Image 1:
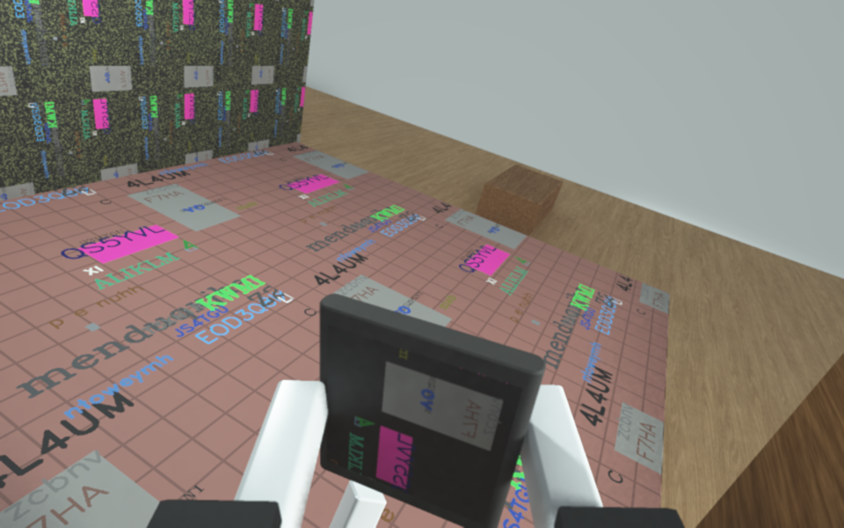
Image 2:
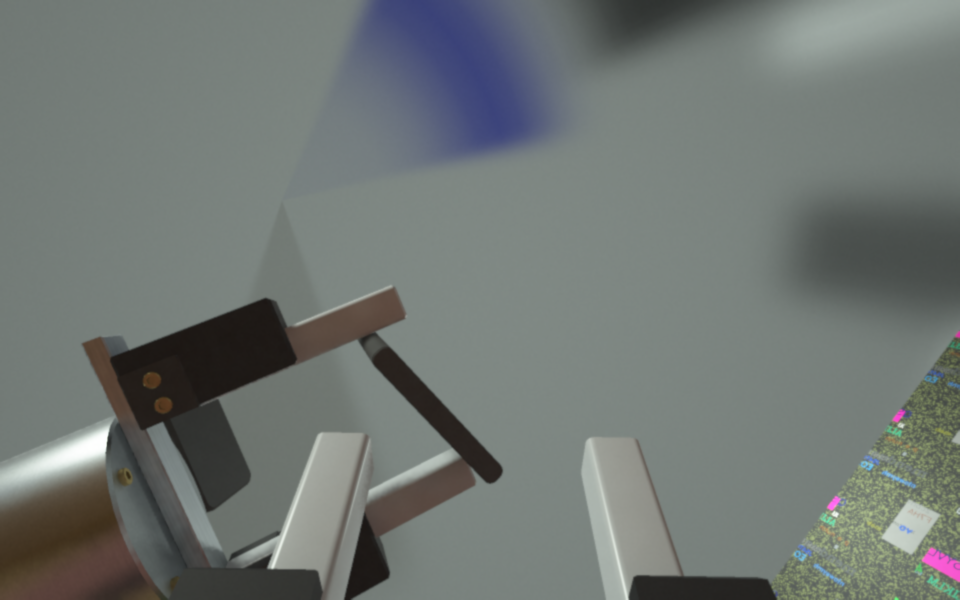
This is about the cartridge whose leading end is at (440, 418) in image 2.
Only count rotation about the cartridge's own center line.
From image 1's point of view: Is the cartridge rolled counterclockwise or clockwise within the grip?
Clockwise
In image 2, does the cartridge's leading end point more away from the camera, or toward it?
Toward
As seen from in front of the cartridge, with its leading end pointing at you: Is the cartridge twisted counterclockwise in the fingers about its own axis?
Yes
